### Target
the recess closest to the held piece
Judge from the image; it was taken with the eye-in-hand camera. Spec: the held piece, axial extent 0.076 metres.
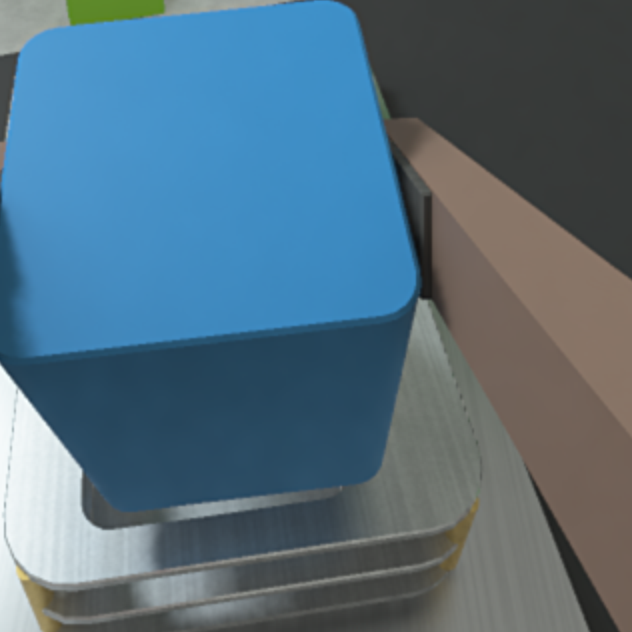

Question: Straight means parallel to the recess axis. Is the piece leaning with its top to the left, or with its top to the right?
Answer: Top to the left
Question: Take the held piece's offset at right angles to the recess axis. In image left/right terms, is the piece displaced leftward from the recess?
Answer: No
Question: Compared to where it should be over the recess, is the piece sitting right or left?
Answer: right
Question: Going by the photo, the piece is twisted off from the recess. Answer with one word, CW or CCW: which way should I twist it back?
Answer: CCW
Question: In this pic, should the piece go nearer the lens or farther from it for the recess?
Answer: Farther
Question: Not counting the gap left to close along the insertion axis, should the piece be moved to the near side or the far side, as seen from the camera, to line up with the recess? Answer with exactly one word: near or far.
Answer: far
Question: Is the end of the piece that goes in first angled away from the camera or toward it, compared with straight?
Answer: away
